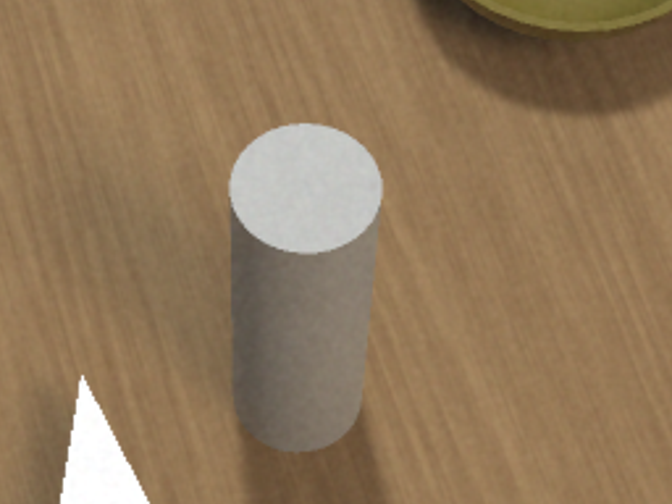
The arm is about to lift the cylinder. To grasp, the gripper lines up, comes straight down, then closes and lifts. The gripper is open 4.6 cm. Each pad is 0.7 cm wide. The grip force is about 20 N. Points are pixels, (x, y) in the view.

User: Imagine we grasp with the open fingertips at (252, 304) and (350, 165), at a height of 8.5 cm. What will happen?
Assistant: It's held firmly, and lifts cleanly.
